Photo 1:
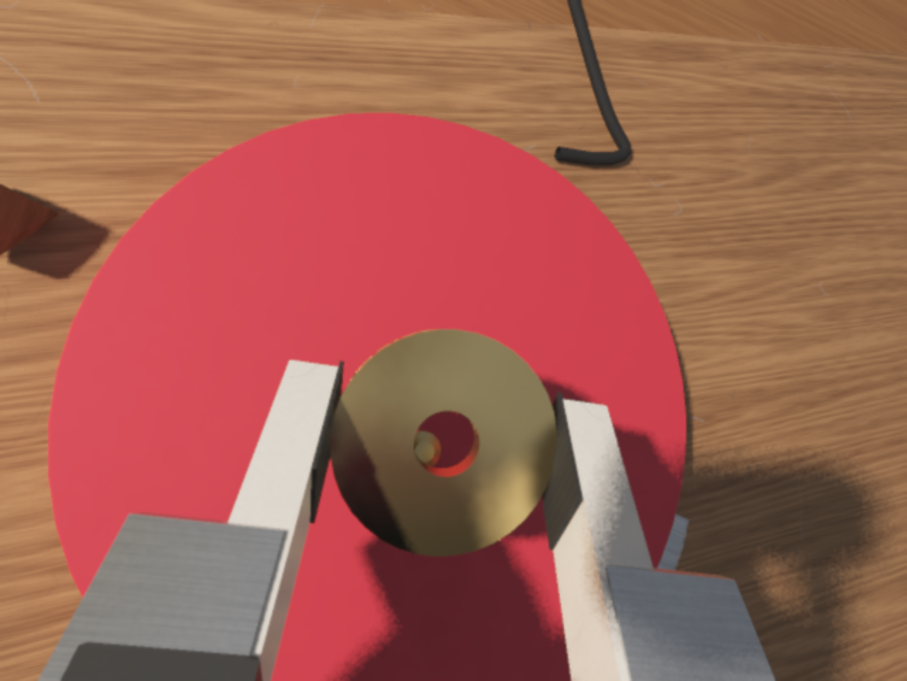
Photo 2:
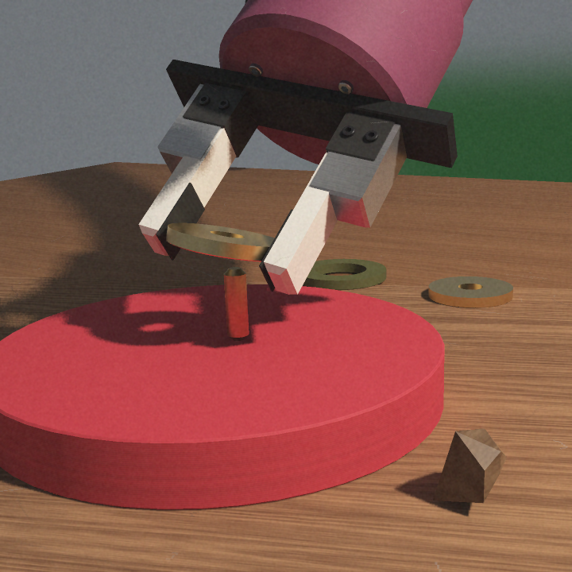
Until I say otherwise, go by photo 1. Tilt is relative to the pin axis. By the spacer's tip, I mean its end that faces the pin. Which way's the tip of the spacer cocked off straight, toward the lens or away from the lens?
Away
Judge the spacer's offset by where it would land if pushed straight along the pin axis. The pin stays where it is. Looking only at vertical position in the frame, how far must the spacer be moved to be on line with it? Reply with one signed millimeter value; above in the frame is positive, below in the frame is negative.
-3.4 mm
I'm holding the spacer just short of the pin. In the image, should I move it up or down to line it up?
down
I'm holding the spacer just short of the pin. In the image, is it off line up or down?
up
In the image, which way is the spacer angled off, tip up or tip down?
Tip up
